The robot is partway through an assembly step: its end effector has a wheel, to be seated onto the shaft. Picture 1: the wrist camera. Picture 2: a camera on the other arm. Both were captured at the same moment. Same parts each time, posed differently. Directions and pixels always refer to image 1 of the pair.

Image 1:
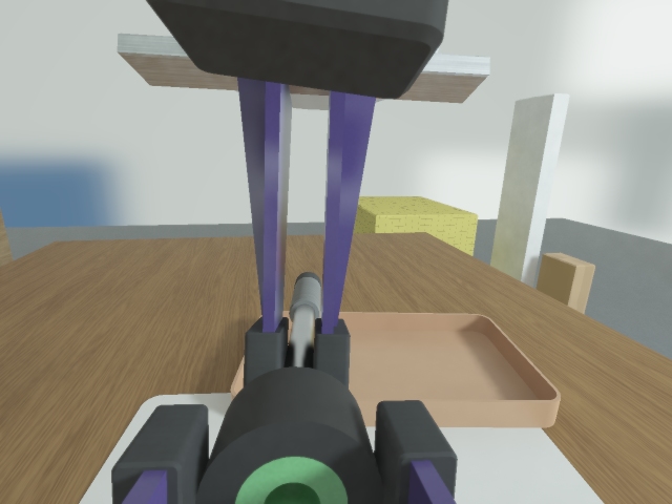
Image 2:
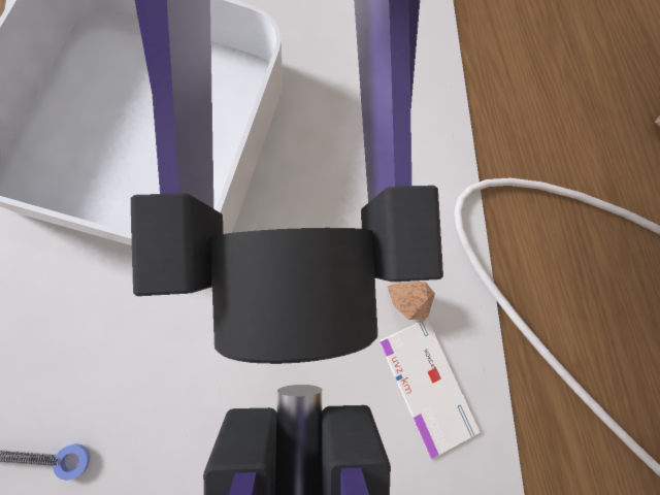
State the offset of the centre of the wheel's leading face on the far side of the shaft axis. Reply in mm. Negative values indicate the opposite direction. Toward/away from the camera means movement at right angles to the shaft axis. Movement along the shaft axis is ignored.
2
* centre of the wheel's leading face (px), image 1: (293, 432)
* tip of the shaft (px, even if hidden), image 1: (294, 400)

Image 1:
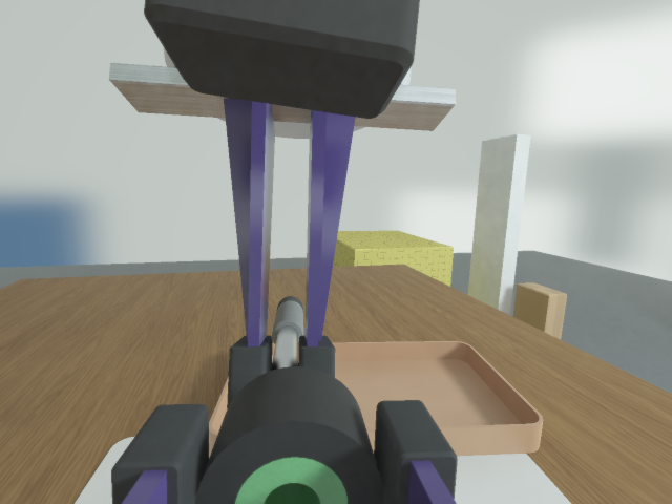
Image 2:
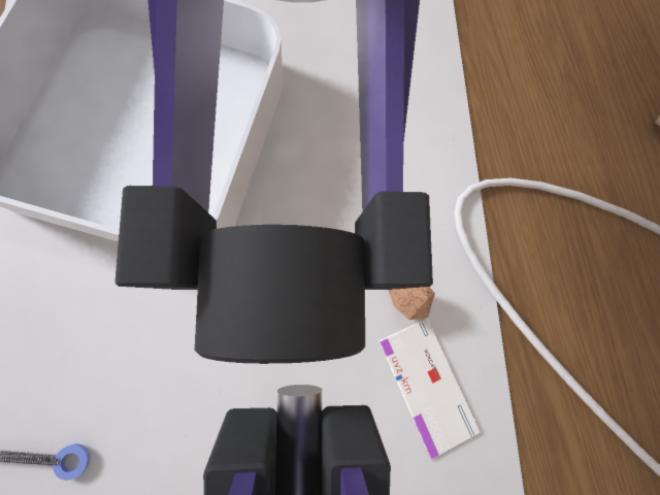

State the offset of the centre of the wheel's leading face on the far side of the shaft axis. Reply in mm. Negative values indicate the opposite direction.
0
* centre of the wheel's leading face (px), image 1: (293, 431)
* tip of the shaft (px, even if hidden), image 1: (280, 414)

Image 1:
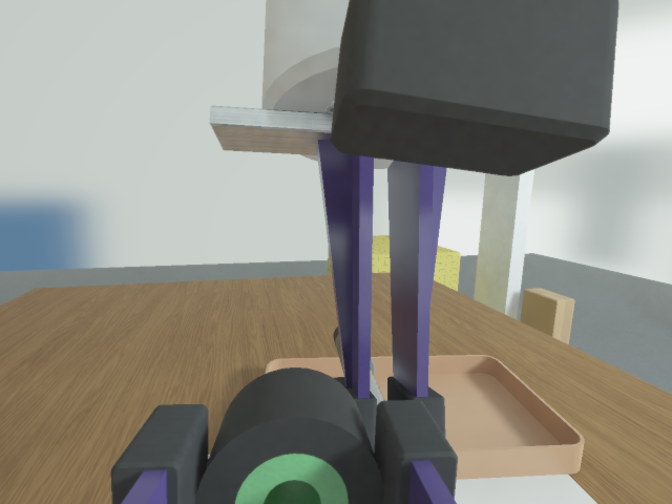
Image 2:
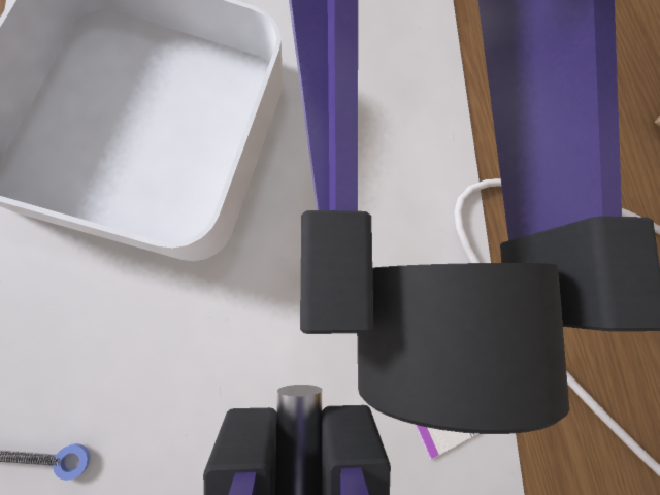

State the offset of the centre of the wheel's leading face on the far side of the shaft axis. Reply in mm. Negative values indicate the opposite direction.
-17
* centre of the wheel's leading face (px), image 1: (292, 433)
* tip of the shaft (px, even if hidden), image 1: (398, 470)
